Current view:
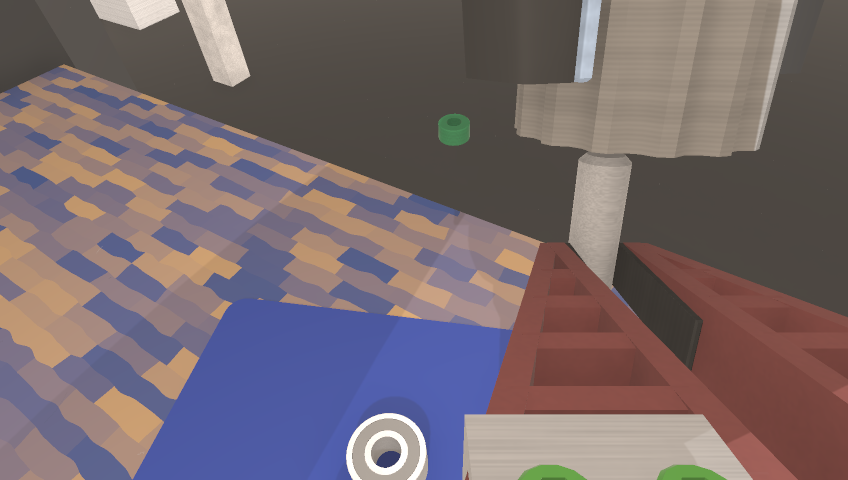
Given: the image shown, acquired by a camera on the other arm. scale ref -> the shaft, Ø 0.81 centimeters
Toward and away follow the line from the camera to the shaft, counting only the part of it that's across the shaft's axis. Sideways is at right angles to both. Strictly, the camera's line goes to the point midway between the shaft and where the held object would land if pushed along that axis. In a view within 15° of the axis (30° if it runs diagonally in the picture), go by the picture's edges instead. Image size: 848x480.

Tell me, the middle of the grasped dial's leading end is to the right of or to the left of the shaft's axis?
Right

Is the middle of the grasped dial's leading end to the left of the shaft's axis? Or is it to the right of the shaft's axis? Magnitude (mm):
Right, 2.7 mm

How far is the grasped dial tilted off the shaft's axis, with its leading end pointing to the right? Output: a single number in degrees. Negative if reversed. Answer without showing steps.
0
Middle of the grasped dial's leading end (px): (627, 133)
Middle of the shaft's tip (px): (606, 154)
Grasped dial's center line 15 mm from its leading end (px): (644, 28)
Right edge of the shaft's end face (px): (625, 155)
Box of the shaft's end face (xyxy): [586, 150, 625, 158]
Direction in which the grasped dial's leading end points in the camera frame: [0.00, 0.93, 0.38]
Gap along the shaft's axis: 3.5 mm
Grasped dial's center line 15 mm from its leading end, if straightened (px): (644, 28)
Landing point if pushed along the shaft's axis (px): (624, 155)
